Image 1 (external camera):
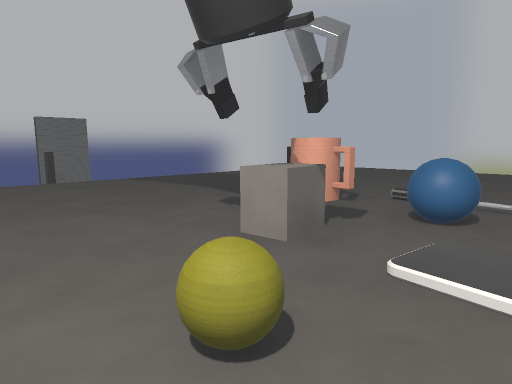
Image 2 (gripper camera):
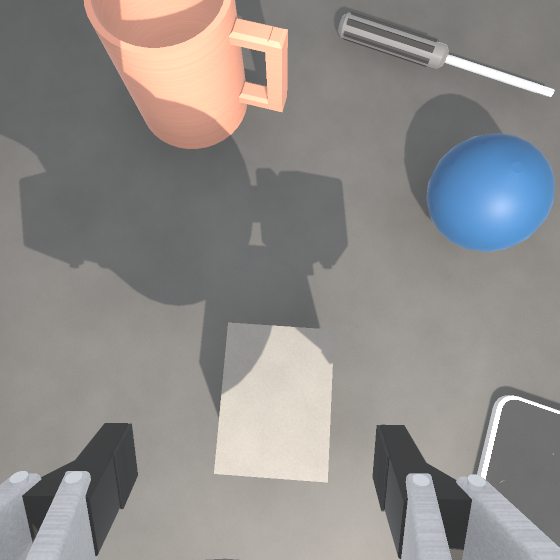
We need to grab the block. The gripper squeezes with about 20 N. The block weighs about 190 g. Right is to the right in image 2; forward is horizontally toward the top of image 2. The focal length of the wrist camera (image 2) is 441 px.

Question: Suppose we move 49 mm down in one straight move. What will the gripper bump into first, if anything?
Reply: Nothing

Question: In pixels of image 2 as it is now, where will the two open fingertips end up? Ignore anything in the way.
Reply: (171, 431) and (352, 432)
